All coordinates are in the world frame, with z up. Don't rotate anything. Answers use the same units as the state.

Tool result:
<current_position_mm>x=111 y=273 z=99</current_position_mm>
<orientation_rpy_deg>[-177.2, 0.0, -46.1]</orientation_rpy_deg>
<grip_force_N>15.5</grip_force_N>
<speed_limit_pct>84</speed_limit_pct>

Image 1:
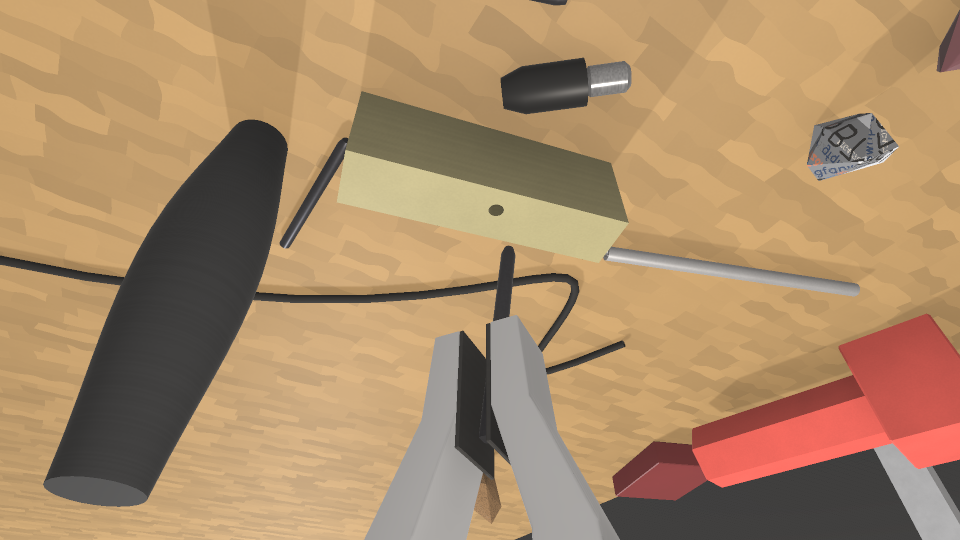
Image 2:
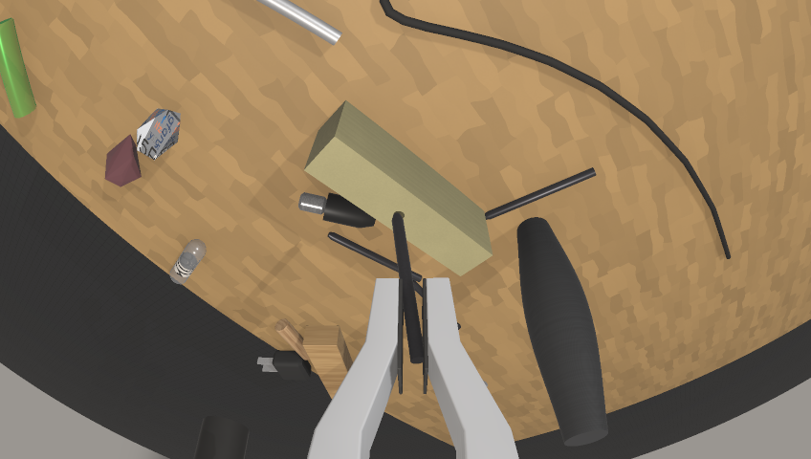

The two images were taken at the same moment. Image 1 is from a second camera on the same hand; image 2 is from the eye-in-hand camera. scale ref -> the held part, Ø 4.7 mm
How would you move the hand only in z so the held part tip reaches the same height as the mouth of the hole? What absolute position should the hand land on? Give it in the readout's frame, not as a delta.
x=111 y=273 z=89
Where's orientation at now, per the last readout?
[-177.2, 0.0, -46.1]
